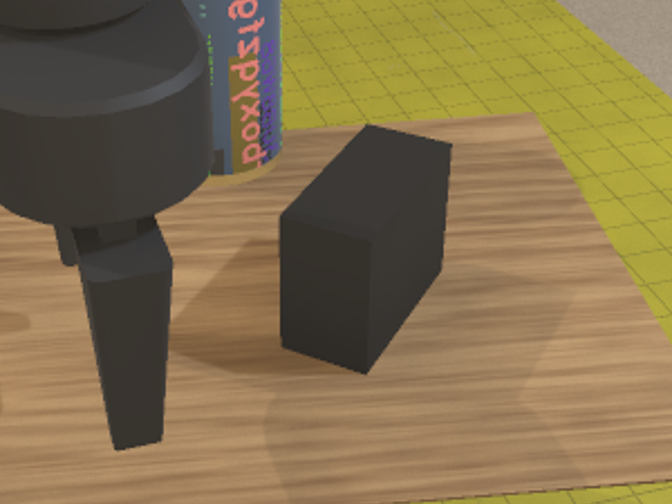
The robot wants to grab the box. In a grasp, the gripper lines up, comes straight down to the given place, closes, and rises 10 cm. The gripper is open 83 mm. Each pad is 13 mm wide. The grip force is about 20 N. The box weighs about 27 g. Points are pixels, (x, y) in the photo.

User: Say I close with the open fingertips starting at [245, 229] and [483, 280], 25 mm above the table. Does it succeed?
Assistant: Yes
